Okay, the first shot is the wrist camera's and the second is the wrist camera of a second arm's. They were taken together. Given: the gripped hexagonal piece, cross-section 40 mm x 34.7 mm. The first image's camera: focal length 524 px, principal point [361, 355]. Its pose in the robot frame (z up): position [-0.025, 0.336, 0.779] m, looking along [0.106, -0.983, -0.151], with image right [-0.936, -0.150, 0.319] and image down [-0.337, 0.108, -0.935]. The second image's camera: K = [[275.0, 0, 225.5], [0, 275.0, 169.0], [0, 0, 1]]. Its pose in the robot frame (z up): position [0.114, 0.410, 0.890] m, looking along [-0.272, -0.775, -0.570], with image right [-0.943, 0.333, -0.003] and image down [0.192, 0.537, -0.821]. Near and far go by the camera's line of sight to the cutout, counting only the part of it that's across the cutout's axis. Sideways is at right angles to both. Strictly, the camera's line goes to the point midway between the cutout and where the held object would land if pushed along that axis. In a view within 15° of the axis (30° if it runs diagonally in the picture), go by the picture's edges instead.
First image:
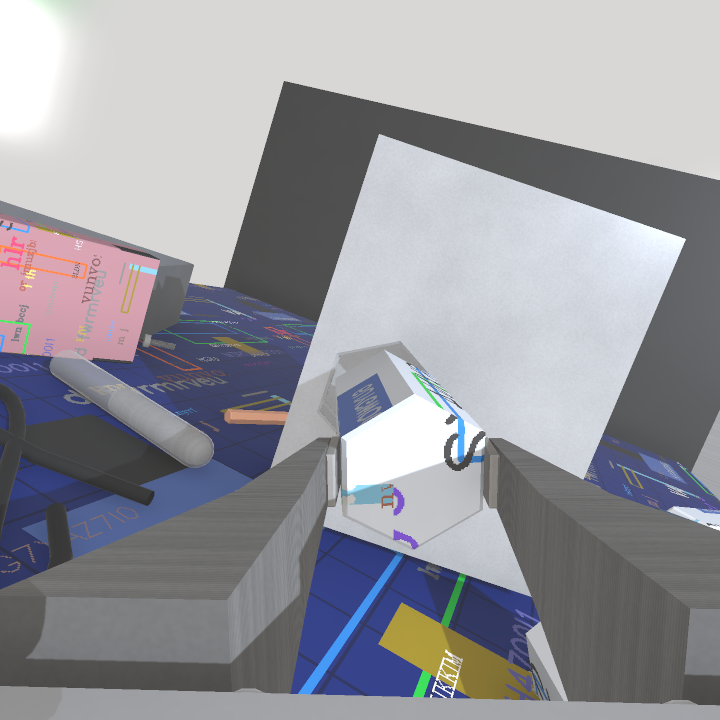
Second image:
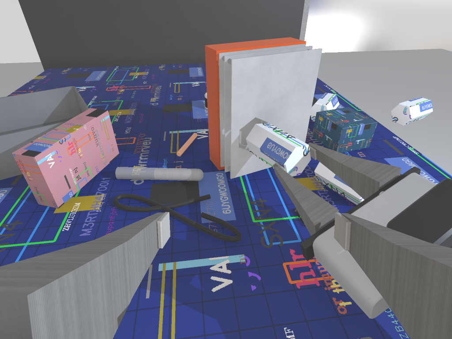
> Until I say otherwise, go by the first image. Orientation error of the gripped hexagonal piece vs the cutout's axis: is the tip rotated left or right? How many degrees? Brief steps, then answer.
Tip at [383, 403]
50 mm back along its center line: [404, 453]
If it were straight, that would be at [382, 447]
The difference has a component of 21.8 px right
At about 3.74 px/mm, that's 21.8 / 3.74 = 5.8 mm
Its tail end leans asin(5.8 / 50) = 7° that way, so its tip points left
=> Left, 7 degrees

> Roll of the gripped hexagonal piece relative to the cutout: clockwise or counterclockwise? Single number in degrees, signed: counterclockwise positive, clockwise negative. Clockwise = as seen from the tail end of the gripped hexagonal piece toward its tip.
+19

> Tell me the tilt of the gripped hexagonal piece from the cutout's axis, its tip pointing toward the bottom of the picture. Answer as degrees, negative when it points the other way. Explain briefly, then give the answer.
Tip at [383, 403]
50 mm back along its center line: [404, 453]
If it were straight, that would be at [382, 447]
The difference has a component of 5.8 px toward the bottom of the picture
At about 3.59 px/mm, that's 5.8 / 3.59 = 1.6 mm
Its tail end leans asin(1.6 / 50) = 2° that way, so its tip points toward the top of the picture
=> -2

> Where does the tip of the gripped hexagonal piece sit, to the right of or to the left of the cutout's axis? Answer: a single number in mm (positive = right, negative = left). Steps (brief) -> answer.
Tip at [383, 403], cutout at [379, 401]
Gap along the axis ≈ 7.1 mm
Pushed straight in, it lands at [383, 399]
Its miss has a component of 4.7 px right
Scale that way ≈ 2.66 px/mm
Offset = 4.7 / 2.66 = 1.8 mm
=> +1.8

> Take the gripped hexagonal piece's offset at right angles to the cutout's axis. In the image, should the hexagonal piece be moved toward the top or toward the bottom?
Bottom

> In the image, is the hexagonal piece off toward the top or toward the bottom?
Top
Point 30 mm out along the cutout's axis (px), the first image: [377, 422]
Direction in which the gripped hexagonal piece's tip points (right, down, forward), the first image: [-0.07, -0.18, 0.98]
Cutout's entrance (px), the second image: [254, 135]
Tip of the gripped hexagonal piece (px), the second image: [258, 136]
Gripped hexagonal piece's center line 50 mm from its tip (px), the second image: [288, 155]
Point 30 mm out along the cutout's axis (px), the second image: [268, 147]
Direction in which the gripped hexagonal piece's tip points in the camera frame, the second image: [-0.54, -0.47, 0.70]
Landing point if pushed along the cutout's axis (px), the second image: [255, 134]
